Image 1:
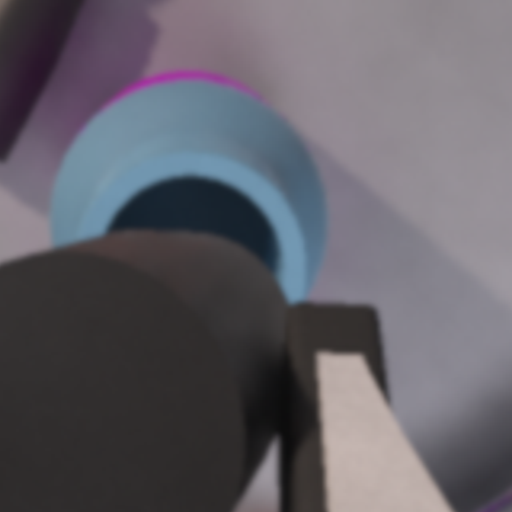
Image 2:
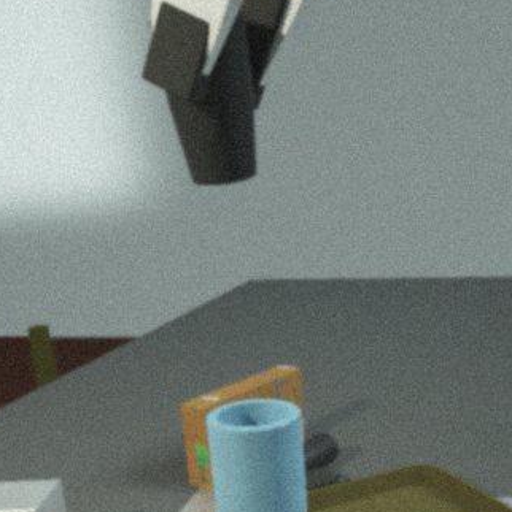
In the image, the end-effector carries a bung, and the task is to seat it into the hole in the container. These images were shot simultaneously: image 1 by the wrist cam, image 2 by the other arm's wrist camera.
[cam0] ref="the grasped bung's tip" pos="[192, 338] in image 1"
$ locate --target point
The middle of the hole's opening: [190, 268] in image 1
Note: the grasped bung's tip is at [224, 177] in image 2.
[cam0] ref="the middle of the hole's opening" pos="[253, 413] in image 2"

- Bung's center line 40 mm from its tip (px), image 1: [75, 426]
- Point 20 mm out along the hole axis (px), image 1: [190, 289]
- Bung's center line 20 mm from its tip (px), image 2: [212, 105]
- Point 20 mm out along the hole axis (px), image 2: [248, 355]
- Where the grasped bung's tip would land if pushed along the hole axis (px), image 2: [246, 413]
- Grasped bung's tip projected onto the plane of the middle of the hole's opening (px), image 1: [190, 247]

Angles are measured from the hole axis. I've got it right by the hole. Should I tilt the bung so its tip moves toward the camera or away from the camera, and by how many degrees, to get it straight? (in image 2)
Tip toward the camera, 11°

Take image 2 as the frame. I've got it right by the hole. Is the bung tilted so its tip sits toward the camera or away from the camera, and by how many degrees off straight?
Tip away from the camera, 11°

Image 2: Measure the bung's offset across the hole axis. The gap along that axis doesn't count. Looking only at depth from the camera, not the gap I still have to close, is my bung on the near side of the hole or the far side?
It's on the far side.

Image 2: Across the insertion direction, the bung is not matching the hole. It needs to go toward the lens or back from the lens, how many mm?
Toward the lens, 1 mm.

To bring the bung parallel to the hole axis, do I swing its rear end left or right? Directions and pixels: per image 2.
Right

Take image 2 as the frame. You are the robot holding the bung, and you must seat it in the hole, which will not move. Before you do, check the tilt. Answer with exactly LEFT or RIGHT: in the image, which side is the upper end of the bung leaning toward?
LEFT

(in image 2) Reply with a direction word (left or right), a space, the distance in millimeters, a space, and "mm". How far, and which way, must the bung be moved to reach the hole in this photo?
right 3 mm

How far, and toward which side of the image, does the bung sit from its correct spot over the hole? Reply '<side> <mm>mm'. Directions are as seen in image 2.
left 3mm

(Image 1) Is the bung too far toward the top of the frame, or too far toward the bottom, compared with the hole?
Too far toward the top

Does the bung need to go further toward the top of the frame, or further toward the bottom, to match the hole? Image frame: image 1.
Further toward the bottom
